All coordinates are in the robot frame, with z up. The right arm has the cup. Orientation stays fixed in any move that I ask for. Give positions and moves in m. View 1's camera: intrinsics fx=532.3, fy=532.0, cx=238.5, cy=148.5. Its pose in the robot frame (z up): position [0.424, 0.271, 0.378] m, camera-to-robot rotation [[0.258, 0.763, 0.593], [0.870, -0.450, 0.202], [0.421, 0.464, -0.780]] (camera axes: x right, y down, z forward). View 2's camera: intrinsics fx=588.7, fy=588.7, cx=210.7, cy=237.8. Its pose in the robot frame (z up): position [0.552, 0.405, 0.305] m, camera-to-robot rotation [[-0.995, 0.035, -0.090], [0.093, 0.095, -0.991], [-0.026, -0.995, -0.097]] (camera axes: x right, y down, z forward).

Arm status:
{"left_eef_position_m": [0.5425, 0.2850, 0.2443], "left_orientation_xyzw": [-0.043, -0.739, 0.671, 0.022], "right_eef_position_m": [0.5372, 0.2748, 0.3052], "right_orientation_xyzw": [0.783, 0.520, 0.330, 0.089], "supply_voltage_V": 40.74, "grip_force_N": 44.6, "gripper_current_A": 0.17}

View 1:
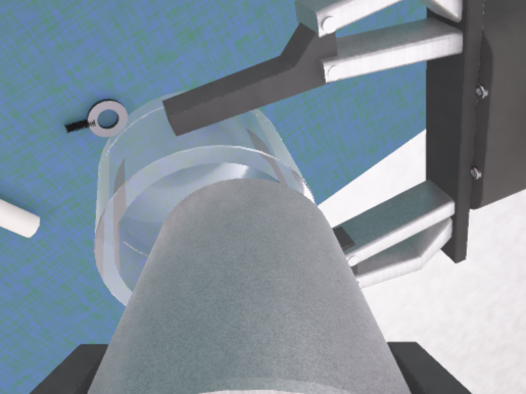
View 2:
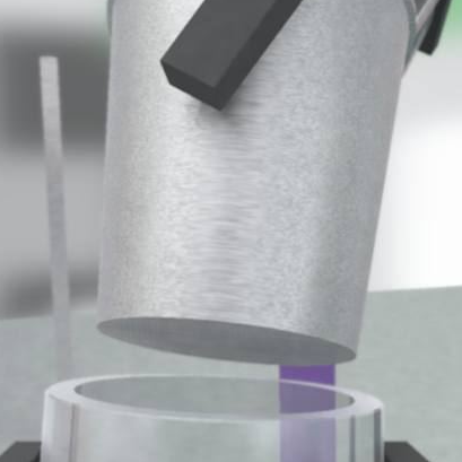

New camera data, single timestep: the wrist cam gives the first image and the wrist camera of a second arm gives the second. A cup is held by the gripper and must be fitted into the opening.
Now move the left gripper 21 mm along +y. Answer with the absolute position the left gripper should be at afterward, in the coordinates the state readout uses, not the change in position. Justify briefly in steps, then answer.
Now at [0.5425, 0.2850, 0.2443]
Move by [0.0000, 0.0210, 0.0000]
x: 0.5425 + 0.0000 = 0.5425
y: 0.2850 + 0.0210 = 0.3060
z: 0.2443 + 0.0000 = 0.2443
Answer: [0.5425, 0.3060, 0.2443]
